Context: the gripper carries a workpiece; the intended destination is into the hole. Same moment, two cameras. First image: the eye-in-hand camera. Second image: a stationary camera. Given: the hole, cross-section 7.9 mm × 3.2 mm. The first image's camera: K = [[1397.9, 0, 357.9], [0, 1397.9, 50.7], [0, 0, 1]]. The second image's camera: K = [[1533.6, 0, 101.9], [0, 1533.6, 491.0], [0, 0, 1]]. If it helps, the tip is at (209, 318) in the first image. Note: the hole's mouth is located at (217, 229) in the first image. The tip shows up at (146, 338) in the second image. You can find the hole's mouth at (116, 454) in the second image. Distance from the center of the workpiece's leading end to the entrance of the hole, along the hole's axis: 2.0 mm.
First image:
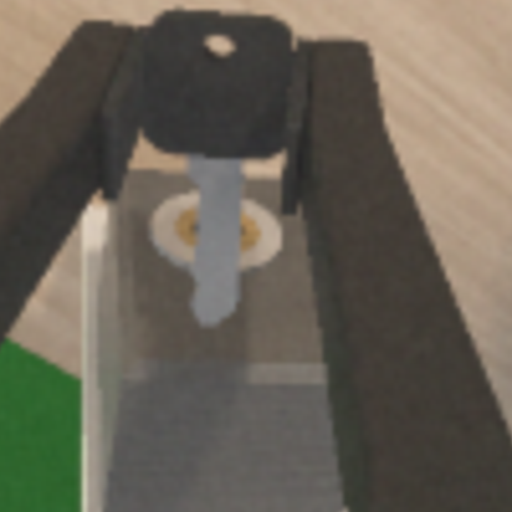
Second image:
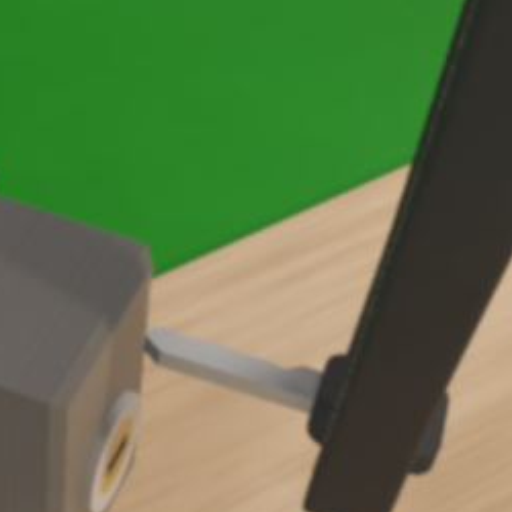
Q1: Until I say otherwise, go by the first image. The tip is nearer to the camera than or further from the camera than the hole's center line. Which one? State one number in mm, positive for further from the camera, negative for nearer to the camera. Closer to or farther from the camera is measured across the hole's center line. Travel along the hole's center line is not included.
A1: -24.8

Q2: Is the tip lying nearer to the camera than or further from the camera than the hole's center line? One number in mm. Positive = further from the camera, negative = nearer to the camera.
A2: -24.8

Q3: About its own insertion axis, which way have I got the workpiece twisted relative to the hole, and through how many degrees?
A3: Clockwise, through 11 degrees.

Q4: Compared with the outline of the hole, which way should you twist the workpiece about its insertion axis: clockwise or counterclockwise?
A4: Twist it counterclockwise.

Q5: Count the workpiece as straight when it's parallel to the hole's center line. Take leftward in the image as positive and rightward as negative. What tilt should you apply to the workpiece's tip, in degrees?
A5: 6°

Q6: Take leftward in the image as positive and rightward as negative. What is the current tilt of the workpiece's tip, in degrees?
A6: -6°

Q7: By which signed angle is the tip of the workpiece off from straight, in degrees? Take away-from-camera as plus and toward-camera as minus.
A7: -4°
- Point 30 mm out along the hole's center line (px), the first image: (246, 62)
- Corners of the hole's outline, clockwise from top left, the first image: (191, 222), (241, 224), (243, 236), (193, 234)
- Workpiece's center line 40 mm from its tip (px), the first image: (219, 59)
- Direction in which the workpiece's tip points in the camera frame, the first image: [-0.07, 0.92, 0.40]
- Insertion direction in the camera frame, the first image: [-0.18, 0.88, 0.45]
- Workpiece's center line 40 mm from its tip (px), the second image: (403, 420)
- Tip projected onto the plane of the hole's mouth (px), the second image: (134, 334)
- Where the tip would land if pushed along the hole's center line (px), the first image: (207, 329)
